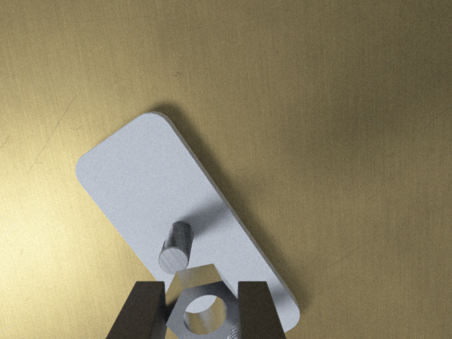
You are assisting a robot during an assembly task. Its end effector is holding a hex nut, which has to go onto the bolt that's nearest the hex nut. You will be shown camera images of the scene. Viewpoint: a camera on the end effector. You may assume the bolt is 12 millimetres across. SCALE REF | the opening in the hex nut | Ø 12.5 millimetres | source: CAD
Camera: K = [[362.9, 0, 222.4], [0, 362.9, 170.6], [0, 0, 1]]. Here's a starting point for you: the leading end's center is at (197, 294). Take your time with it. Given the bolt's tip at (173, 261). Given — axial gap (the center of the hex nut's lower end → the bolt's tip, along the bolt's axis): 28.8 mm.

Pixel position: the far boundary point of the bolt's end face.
(170, 274)
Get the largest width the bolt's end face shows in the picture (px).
30 px
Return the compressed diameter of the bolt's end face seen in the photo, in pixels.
27 px
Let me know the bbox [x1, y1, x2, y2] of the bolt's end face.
[158, 247, 188, 274]
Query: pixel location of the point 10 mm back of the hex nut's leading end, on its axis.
(205, 314)
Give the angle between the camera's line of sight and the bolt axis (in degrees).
28.5°
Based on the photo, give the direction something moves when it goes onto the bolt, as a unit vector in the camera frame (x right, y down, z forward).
[0.00, -0.24, 0.97]
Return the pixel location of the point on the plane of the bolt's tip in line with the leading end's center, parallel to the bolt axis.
(202, 251)
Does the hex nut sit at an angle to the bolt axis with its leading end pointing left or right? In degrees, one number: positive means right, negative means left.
-16.2
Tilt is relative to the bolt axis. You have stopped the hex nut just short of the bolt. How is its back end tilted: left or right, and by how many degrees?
Right, 16.2°
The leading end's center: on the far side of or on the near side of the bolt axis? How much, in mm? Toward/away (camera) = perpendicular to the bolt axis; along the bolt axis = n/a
Near side, 6.1 mm
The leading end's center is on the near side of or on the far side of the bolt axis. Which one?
Near side
